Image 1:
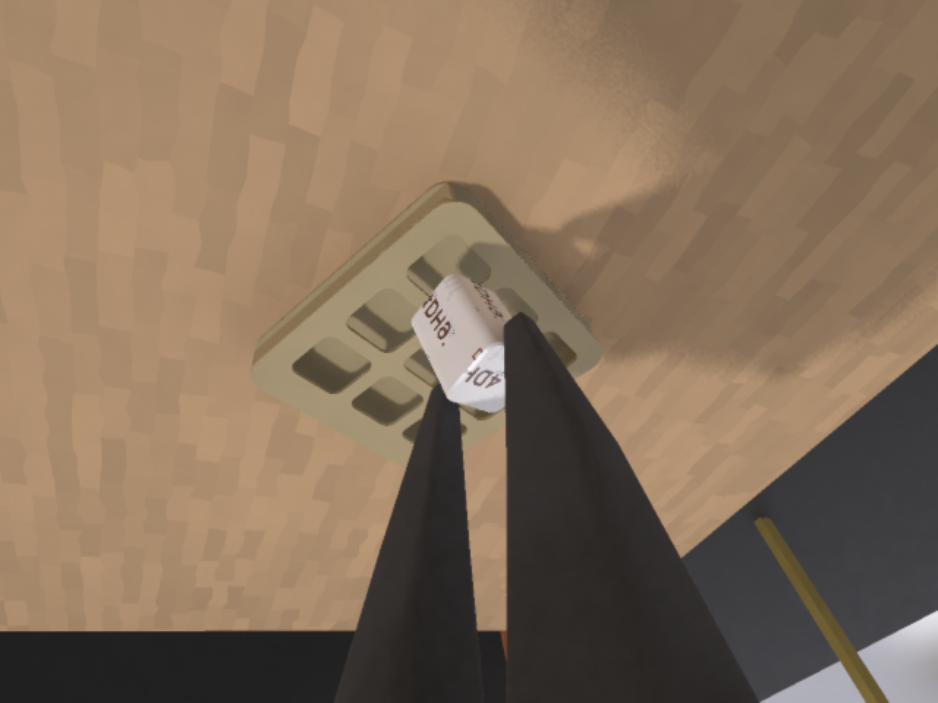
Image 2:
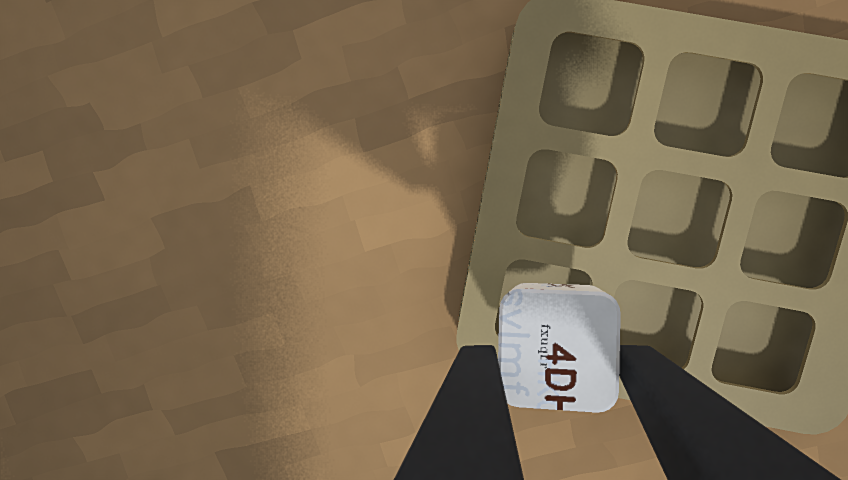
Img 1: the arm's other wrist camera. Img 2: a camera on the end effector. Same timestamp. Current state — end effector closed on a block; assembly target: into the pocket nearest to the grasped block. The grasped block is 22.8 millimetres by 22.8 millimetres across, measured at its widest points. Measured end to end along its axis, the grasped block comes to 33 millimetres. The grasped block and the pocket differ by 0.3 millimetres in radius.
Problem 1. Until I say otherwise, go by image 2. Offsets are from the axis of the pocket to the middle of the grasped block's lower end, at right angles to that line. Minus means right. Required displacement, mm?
1.1 mm
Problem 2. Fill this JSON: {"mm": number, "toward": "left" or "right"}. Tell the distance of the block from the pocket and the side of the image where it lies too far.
{"mm": 1.1, "toward": "right"}
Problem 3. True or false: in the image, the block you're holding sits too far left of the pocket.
False
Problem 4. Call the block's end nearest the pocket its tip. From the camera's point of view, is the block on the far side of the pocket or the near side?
The far side
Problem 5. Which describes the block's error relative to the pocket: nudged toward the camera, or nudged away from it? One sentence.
It's nudged away from the camera.
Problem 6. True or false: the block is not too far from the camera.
False
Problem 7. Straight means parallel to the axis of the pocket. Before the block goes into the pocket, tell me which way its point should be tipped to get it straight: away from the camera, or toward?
Toward
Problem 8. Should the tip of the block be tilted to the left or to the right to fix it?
The tip should be tilted to the left.
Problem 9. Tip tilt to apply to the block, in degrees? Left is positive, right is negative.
+1.6°
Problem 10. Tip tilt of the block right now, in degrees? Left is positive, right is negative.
-1.6°
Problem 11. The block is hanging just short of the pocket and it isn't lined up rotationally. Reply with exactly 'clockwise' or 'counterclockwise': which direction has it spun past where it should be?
counterclockwise
